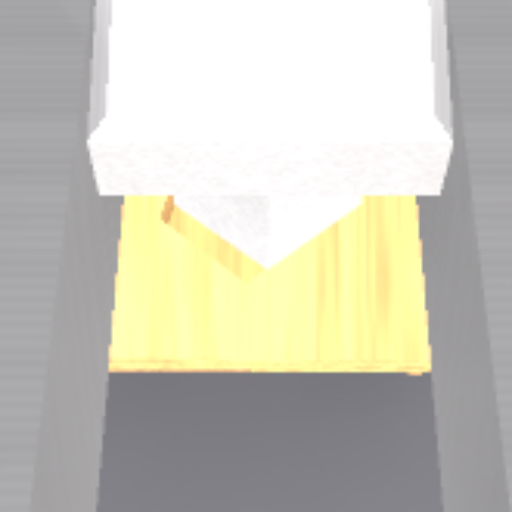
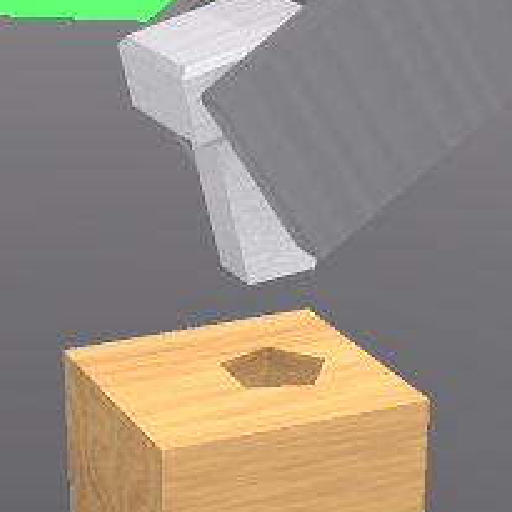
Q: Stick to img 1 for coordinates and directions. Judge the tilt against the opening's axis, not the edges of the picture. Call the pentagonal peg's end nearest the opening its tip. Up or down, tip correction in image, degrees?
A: Up 14°

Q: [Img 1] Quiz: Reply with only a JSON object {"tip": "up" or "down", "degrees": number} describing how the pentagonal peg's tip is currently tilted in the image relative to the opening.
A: {"tip": "down", "degrees": 14}

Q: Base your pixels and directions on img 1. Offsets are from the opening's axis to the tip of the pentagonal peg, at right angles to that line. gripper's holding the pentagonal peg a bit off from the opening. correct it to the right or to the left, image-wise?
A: to the left

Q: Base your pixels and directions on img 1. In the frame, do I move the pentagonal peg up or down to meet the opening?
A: up

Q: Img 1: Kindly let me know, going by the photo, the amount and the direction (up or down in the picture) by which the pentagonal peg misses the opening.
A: Down, 0.7 mm
